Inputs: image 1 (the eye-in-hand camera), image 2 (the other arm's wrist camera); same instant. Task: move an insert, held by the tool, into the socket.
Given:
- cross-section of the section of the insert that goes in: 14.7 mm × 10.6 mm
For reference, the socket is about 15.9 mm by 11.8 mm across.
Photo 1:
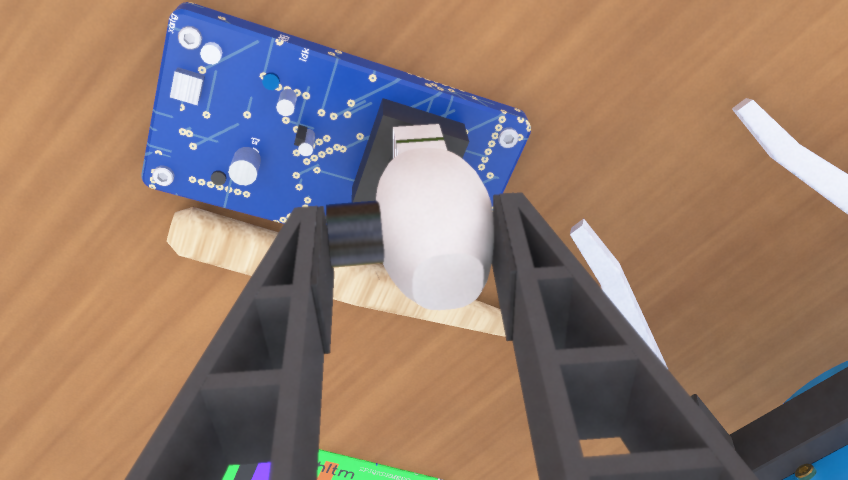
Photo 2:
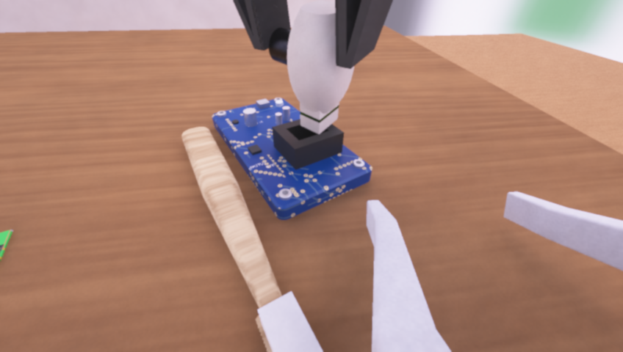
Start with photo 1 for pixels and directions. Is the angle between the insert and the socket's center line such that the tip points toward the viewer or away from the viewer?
toward

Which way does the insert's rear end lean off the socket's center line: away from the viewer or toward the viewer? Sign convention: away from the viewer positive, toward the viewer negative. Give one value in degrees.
7

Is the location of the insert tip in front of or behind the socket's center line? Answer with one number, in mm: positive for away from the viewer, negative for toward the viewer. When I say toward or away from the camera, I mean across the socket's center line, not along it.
-6.7

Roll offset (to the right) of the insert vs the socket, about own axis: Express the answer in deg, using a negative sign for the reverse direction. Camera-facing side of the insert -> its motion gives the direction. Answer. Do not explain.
-20

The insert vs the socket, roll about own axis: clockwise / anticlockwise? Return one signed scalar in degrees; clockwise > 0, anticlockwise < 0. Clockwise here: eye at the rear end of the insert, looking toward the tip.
-20

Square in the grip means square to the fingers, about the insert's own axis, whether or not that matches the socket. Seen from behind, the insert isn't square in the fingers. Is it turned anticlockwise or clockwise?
clockwise

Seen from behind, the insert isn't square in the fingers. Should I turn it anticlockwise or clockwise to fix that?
anticlockwise

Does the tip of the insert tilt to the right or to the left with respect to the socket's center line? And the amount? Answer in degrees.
left, 4°

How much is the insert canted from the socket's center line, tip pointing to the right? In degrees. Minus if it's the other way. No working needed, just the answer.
-4
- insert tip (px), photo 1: [415, 151]
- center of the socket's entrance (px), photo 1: [409, 175]
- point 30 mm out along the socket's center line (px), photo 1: [415, 240]
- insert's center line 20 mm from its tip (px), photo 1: [427, 200]
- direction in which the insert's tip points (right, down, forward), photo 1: [-0.14, -0.62, 0.78]
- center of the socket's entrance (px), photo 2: [307, 129]
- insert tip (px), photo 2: [319, 122]
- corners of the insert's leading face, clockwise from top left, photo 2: [301, 125], [319, 112], [336, 119], [319, 134]
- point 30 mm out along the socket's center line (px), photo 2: [307, 60]
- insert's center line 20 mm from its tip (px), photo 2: [320, 82]
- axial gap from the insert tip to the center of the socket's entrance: 1.3 mm
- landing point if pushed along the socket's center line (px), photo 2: [319, 125]
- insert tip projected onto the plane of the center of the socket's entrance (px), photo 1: [415, 149]
